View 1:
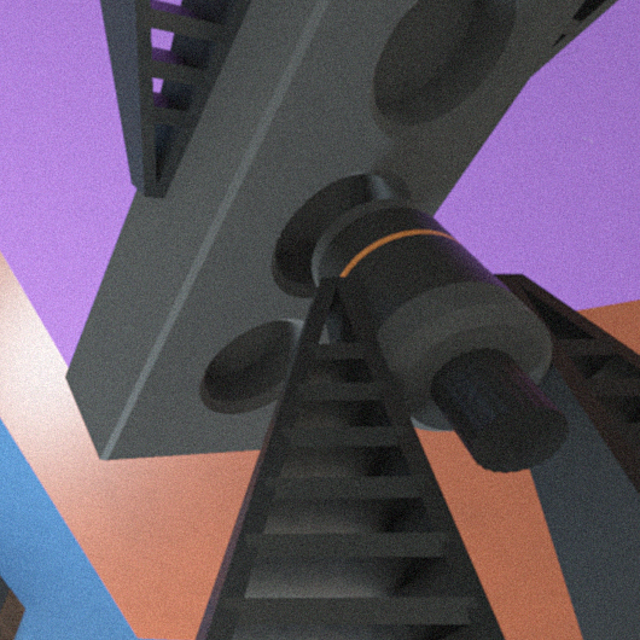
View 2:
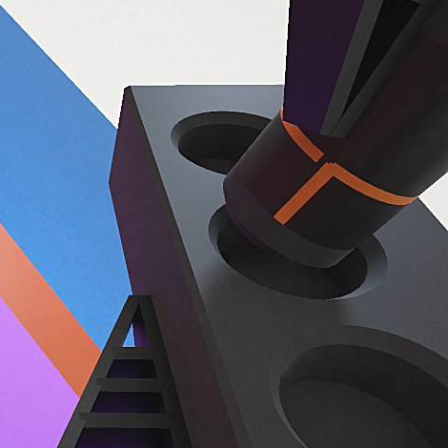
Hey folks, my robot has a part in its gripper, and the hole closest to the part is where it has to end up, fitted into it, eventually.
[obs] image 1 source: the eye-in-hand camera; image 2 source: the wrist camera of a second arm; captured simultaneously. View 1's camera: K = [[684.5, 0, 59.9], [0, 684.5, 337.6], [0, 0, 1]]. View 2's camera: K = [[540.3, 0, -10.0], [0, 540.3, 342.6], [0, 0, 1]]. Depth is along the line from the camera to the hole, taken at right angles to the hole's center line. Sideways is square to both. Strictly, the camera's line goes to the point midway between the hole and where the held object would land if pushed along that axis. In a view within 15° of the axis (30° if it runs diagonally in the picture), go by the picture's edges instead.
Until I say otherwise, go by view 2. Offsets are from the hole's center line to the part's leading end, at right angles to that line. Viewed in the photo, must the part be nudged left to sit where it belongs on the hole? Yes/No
No

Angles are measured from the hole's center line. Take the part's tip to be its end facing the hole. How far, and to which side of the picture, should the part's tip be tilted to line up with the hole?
19° to the right
